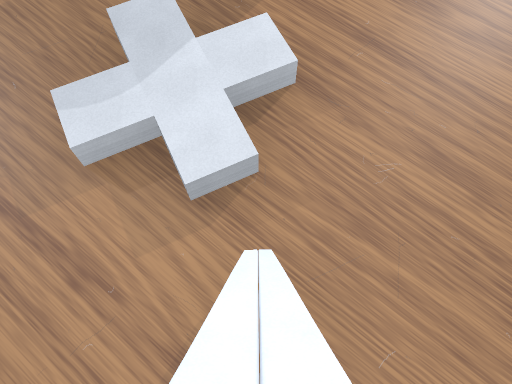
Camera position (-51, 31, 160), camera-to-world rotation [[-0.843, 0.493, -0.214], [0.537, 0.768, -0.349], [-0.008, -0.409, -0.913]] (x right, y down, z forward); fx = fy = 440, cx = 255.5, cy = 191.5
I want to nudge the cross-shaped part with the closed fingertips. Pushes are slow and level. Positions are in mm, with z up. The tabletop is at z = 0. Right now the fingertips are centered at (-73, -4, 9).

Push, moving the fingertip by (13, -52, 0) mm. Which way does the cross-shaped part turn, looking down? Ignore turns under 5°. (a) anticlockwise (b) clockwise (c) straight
b

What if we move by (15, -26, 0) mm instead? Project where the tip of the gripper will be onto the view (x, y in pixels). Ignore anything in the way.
(185, 224)
